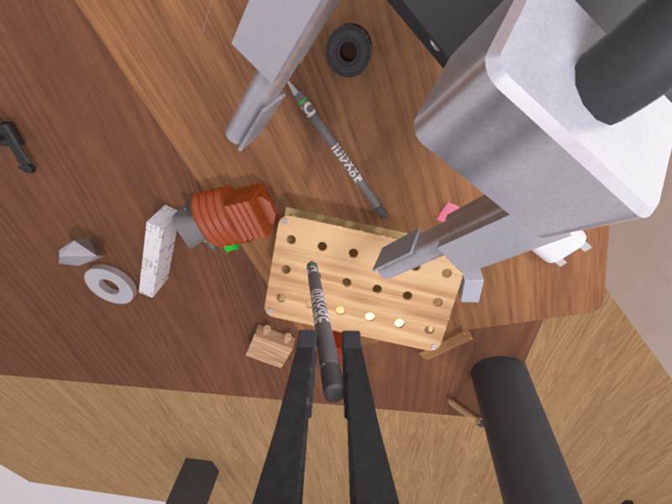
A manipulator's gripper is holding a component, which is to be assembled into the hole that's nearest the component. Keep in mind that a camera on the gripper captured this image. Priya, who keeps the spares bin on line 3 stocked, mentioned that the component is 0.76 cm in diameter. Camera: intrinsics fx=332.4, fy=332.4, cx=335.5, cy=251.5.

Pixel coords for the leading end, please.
(310, 260)

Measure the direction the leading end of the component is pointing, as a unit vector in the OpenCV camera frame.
[-0.13, -0.30, 0.94]

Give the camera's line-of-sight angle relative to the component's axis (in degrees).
19

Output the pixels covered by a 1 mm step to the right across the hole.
1.2

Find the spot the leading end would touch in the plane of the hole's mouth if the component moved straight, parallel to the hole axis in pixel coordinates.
(317, 245)

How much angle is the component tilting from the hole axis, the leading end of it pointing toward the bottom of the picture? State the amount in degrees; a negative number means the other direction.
-4

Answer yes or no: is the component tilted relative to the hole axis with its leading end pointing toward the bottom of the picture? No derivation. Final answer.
No

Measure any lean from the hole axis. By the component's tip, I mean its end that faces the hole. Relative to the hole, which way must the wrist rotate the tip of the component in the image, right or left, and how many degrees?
Right, 11 degrees

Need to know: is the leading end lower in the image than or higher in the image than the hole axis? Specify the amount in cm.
0.05 cm higher
